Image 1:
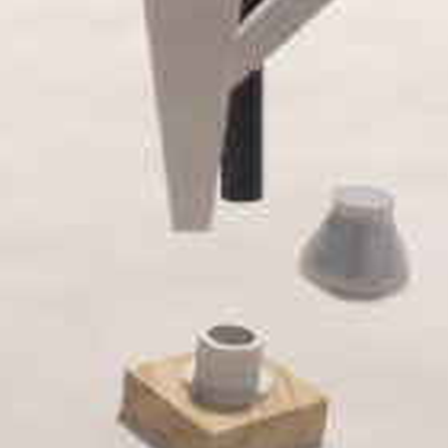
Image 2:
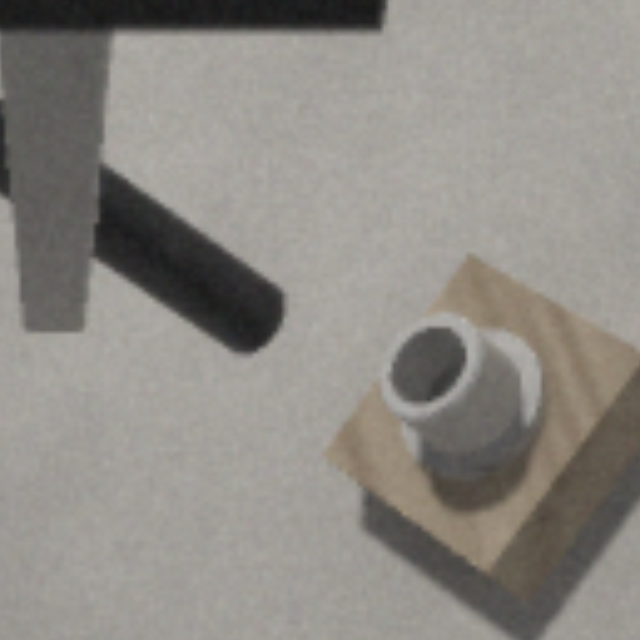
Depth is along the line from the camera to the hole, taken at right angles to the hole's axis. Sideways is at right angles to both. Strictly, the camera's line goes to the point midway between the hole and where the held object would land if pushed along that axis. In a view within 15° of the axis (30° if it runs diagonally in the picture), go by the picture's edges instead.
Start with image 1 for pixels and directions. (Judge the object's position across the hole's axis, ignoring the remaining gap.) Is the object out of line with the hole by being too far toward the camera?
Yes

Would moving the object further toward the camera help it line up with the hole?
No

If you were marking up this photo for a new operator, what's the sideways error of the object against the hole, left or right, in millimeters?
Left, 0.9 mm

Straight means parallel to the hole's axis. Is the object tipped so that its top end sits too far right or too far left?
left

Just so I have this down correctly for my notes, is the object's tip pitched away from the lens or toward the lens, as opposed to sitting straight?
Toward
